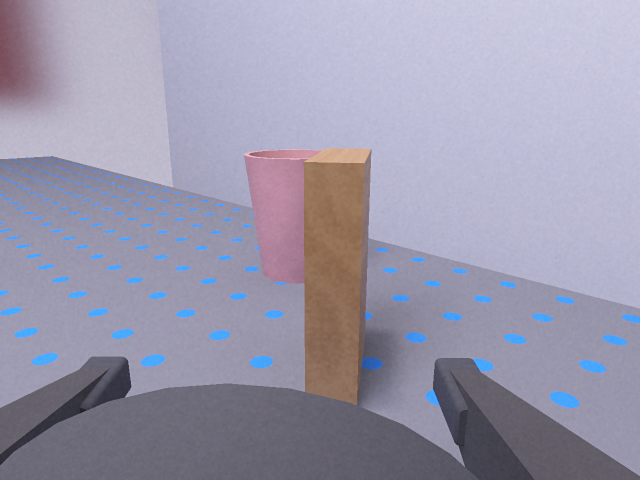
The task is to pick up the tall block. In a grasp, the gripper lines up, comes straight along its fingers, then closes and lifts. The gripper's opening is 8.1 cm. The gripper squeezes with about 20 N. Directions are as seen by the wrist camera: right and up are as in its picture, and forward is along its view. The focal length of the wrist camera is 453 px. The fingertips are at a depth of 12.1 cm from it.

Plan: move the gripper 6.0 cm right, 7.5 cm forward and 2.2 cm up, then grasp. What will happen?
A finger hits the tall block on the way in.

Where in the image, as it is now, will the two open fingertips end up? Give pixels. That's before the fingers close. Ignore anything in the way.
(341, 271) and (528, 271)

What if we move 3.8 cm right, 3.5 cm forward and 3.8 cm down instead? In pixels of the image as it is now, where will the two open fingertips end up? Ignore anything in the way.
(282, 453) and (517, 455)

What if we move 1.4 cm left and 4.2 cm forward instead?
(139, 338) and (364, 339)
